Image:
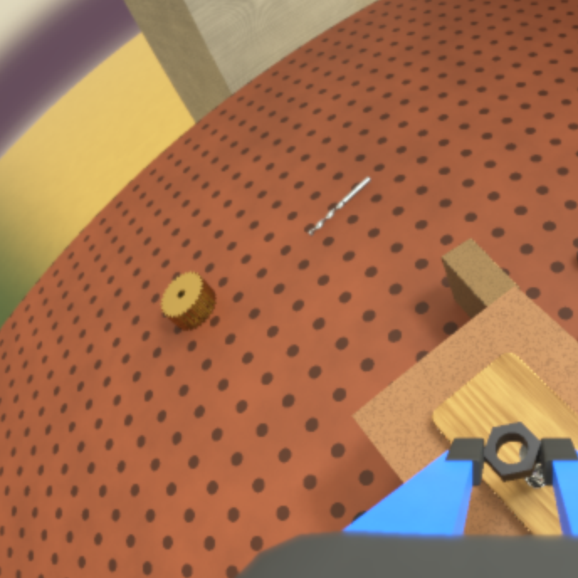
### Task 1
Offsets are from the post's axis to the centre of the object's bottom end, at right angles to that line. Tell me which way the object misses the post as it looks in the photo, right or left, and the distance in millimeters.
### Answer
Left, 6.9 millimeters
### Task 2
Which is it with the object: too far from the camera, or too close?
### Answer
Too close to the camera, 1.0 mm.
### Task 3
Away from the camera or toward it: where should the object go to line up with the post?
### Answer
Away from it
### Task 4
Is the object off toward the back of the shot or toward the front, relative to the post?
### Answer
Toward the front
